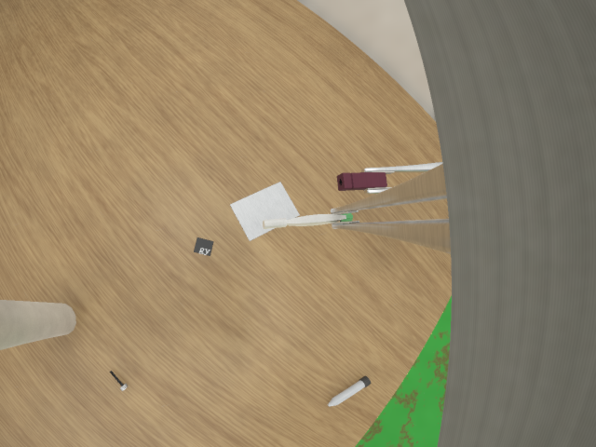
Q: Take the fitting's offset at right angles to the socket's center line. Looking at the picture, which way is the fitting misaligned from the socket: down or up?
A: Down
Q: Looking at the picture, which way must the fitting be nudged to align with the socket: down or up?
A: Up
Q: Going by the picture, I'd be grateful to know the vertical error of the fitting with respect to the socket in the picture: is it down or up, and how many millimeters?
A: Down, 23 mm
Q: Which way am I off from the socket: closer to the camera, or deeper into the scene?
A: Closer to the camera.
